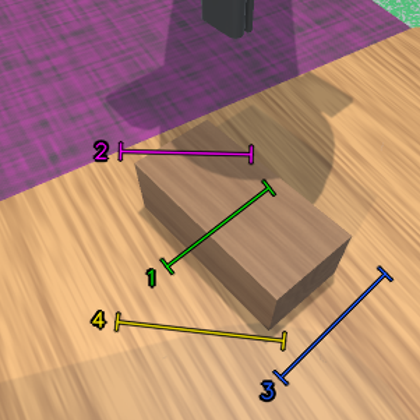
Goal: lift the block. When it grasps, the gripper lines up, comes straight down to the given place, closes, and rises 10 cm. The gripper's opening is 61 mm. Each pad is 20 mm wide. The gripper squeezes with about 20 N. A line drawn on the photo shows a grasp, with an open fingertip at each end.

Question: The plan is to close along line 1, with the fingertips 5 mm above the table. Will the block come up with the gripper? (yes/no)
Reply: yes
